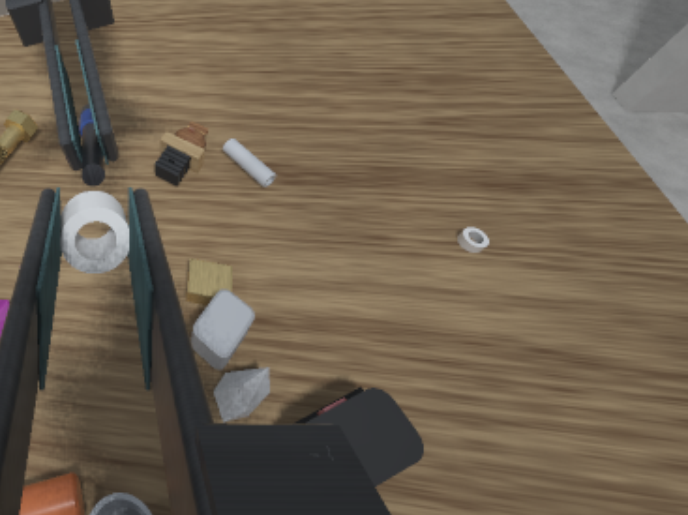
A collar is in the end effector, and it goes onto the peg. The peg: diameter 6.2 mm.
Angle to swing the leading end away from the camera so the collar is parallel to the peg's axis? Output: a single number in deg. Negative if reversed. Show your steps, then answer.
If it were straight, the collar would be seen about 27° from end-on
It's seen about 26° from end-on
Its tail end leans 27 - 26 = 1° towards the camera, so its leading end points away from the camera
Answer: -1
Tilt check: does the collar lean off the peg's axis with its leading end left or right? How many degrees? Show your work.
Leading end at [92, 221]
10 mm back along its center line: [95, 241]
If it were straight, that would be at [93, 241]
The difference has a component of 2.1 px right
At about 4.39 px/mm, that's 2.1 / 4.39 = 0.5 mm
Its tail end leans asin(0.5 / 10) = 3° that way, so its leading end points left
Answer: Left, 3°
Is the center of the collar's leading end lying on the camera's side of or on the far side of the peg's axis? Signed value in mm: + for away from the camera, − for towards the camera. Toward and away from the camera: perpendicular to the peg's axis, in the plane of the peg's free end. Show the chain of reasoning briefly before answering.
Leading end at [92, 221], peg at [93, 175]
Gap along the axis ≈ 7.3 mm
Pushed straight on, it lands at [92, 208]
Its miss has a component of 33.1 px away from the camera
Scale that way ≈ 3.56 px/mm
Offset = 33.1 / 3.56 = 9.3 mm
Answer: +9.3
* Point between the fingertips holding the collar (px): [94, 221]
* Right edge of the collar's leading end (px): [125, 219]
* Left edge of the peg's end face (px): [81, 175]
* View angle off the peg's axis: 21°
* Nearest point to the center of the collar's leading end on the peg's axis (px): [93, 186]
